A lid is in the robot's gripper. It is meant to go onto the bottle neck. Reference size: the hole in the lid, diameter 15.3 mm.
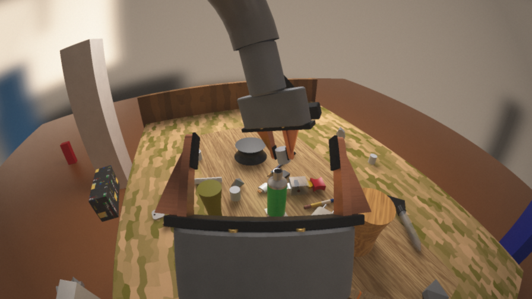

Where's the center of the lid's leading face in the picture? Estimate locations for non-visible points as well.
(284, 161)
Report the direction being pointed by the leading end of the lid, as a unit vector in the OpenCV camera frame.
[0.22, 0.91, 0.35]
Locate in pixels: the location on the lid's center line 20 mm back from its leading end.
(281, 149)
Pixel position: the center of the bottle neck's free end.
(277, 170)
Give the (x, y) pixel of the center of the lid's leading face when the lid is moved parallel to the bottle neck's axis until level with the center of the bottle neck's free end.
(284, 166)
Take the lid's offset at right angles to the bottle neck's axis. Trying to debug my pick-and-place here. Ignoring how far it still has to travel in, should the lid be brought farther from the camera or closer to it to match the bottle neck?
Closer
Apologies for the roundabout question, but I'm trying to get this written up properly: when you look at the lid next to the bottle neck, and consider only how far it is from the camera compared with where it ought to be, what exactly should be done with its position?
Move it closer to the camera
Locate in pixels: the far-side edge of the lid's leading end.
(284, 158)
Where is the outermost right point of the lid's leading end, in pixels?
(290, 160)
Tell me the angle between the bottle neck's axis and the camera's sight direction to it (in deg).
56 deg
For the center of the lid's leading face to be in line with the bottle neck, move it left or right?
left
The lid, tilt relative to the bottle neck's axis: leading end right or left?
right
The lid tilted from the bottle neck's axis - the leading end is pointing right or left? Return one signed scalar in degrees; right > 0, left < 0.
14
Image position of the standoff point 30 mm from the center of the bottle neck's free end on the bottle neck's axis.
(278, 153)
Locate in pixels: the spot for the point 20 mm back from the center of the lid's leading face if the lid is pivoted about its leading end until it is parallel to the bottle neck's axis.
(284, 150)
